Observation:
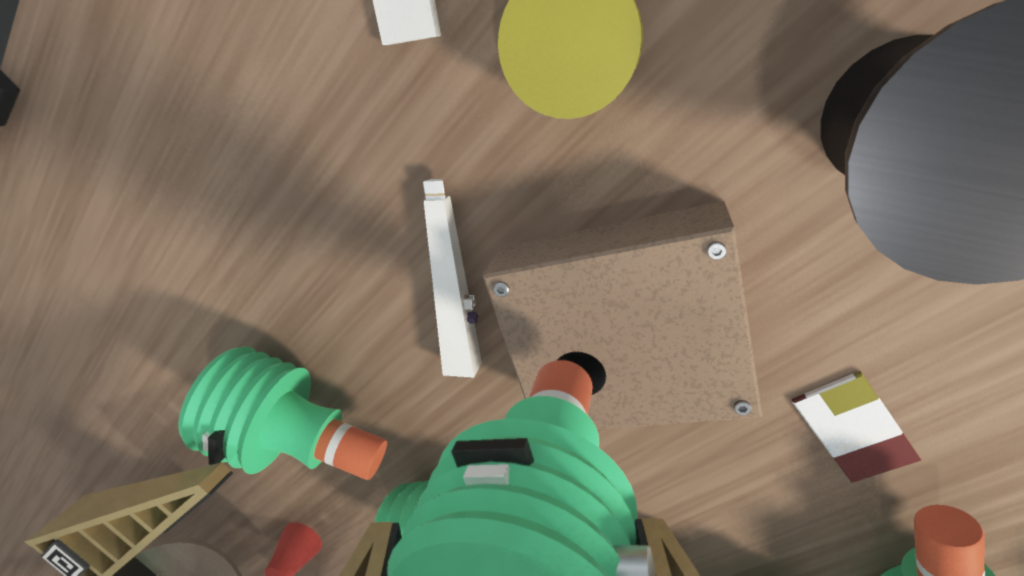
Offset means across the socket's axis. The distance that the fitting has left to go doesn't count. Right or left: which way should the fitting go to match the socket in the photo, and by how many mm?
Right, 4.0 mm
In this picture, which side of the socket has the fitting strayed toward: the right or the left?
It has strayed toward the left.
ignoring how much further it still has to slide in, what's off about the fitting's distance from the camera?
it's too close
